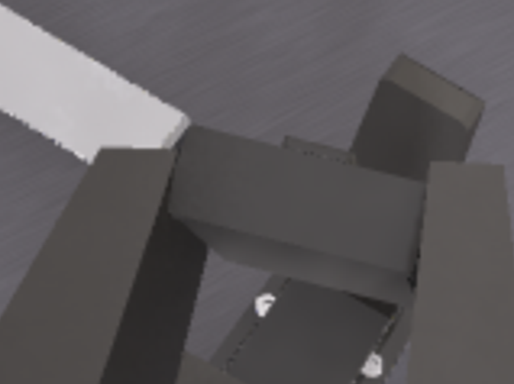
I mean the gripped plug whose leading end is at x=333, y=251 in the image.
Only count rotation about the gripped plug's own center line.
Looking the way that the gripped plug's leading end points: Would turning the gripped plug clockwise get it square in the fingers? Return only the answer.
no

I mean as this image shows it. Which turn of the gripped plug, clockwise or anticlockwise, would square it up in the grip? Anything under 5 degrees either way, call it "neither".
anticlockwise

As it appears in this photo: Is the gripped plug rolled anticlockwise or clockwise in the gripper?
clockwise

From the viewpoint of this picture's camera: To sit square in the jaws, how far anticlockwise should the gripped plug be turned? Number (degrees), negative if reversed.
12
